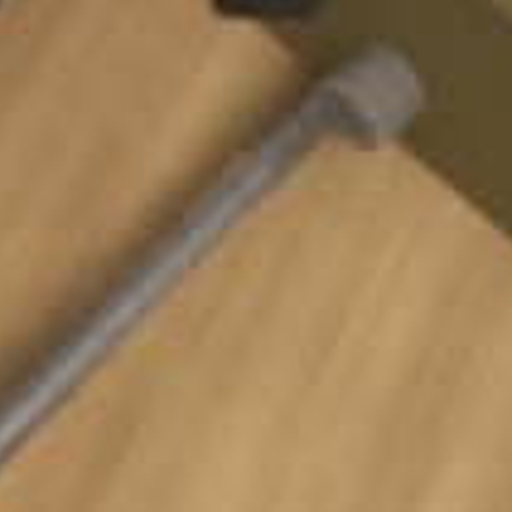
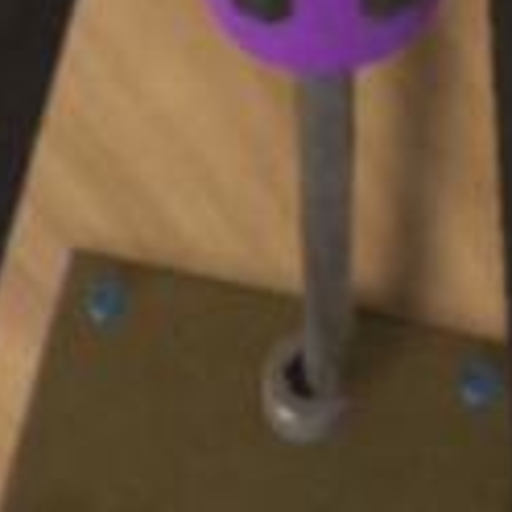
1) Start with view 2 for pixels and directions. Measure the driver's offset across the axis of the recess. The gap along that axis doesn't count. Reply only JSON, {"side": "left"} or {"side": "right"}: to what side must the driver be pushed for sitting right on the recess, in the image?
{"side": "left"}
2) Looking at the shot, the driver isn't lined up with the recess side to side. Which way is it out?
Right
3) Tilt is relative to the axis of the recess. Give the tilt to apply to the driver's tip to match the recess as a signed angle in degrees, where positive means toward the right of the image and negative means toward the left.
-3°
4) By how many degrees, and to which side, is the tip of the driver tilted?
3° to the right
